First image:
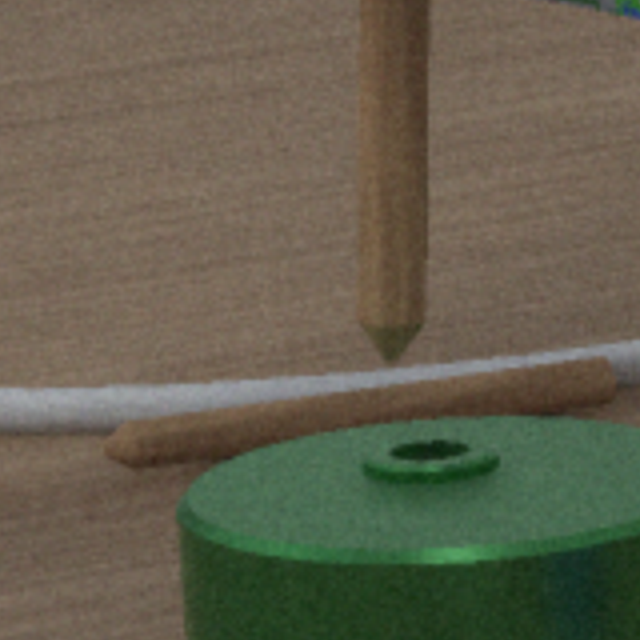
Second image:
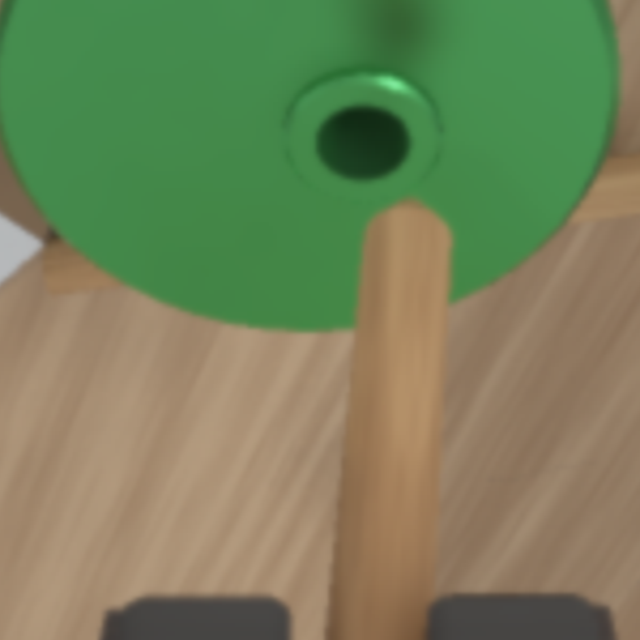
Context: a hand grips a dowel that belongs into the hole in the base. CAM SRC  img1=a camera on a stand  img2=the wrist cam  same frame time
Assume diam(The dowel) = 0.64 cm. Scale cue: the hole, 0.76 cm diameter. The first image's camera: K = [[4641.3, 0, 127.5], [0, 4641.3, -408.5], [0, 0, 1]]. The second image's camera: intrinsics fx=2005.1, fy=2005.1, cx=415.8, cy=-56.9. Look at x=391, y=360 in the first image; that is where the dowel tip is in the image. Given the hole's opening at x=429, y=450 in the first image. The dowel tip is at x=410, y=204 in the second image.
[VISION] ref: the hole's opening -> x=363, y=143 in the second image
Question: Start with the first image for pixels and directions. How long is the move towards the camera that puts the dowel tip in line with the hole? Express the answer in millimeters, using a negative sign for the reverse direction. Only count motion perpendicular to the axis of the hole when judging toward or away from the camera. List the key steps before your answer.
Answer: The first image: tip at x=391, y=360, hole at x=429, y=450
The second image: tip at x=410, y=204, hole at x=363, y=143
Let g be the gap along the axis, d the offset away from the first image's camera, and s the offset to the right in the first image
s ≈ -3.0 mm
In the first image it looks 8.4 mm out along the axis: 0.97 g + 0.23 d = 8.4
In the second image it looks 3.5 mm across the axis (right is positive): 0.67 d - 0.74 s = 3.5
Solving: g = 8.2 mm, d = 1.9 mm
Final answer: 1.9
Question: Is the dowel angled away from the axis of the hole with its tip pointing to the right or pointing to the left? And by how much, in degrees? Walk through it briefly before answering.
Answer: Tip at x=391, y=360
30 mm back along its center line: x=394, y=37
If it were straight, that would be at x=368, y=37
The difference has a component of 25.6 px to the right
At about 10.91 px/mm, that's 25.6 / 10.91 = 2.3 mm
Its back end leans asin(2.3 / 30) = 4° that way, so its tip points to the left
Final answer: left, 4°
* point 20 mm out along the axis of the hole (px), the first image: x=414, y=235
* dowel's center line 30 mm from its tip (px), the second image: x=386, y=524
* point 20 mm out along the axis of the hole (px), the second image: x=363, y=318
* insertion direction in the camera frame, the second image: [-0.02, -0.53, 0.85]
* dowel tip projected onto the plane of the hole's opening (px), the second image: x=408, y=138
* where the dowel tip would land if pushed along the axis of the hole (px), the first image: x=397, y=447
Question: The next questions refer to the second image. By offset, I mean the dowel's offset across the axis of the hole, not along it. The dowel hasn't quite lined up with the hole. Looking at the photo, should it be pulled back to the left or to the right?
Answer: It should be pulled back to the left.
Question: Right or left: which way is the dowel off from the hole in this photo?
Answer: It's off to the right.
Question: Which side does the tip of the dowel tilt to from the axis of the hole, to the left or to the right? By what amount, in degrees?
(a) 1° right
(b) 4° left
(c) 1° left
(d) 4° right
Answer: d
